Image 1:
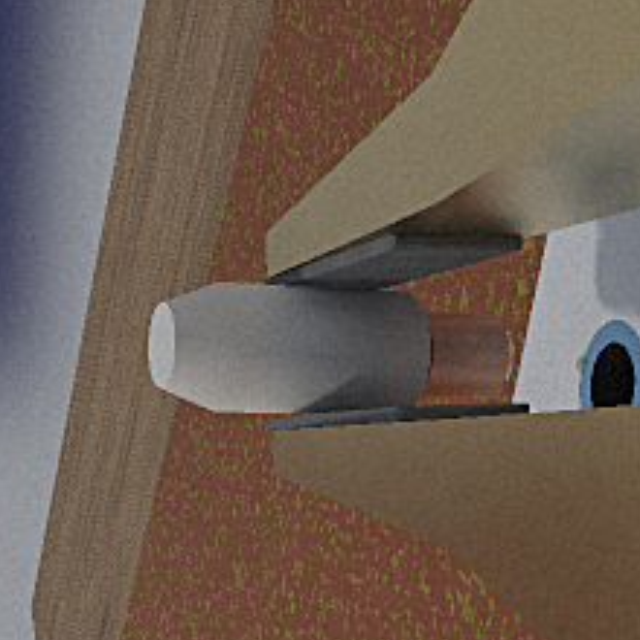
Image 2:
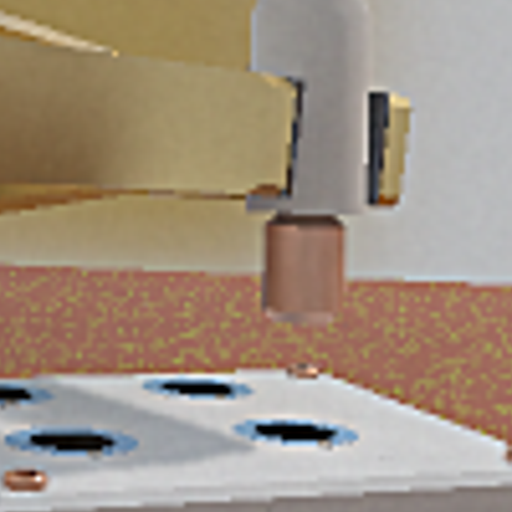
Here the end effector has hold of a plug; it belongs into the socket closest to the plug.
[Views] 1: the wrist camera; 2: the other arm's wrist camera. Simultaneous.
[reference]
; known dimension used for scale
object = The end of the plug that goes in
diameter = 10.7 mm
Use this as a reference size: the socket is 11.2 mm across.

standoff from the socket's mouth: 15.3 mm
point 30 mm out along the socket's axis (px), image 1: (400, 371)
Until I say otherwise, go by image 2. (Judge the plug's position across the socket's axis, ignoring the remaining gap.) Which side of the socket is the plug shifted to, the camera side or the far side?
The camera side, 3.7 mm.
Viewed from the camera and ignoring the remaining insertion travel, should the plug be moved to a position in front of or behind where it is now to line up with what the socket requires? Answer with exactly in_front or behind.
behind
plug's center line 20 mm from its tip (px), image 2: (306, 166)
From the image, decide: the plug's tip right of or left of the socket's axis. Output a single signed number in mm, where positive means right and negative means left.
-0.1
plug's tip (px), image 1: (498, 356)
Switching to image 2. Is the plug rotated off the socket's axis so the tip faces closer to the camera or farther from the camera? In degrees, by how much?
4° closer
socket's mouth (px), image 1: (612, 384)
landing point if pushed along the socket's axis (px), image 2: (294, 437)
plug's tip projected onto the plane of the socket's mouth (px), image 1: (603, 363)
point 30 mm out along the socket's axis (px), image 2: (310, 206)
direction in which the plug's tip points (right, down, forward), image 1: [0.92, 0.02, 0.39]
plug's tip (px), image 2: (302, 322)
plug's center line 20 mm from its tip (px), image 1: (358, 351)
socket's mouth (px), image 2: (295, 432)
